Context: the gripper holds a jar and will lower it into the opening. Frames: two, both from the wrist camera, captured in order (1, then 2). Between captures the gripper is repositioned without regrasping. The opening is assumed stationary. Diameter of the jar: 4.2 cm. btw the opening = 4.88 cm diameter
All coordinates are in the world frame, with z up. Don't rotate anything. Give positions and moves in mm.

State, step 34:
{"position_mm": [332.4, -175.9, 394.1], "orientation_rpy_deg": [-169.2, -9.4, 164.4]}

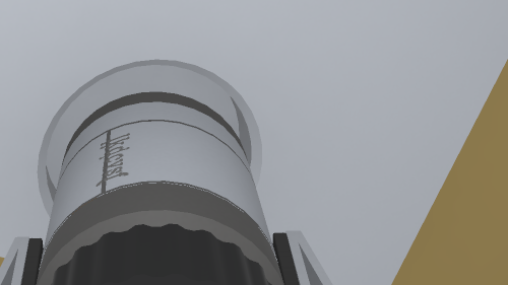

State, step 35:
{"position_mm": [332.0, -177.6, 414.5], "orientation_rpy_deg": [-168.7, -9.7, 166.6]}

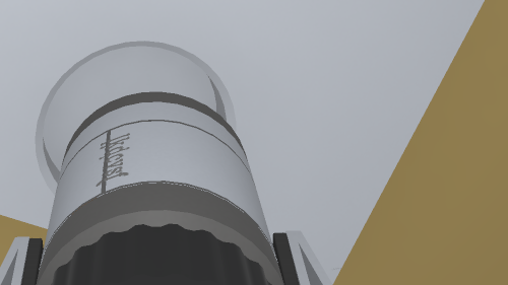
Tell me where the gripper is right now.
[332.0, -177.6, 414.5]

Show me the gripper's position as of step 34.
[332.4, -175.9, 394.1]
